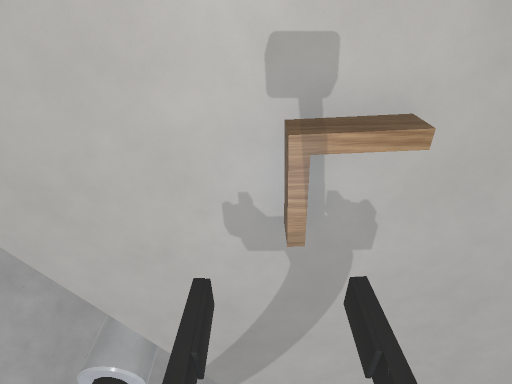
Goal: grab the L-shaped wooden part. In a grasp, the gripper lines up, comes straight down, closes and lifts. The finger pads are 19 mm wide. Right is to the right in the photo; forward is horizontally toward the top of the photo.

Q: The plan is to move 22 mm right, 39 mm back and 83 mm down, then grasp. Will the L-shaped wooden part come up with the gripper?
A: Yes
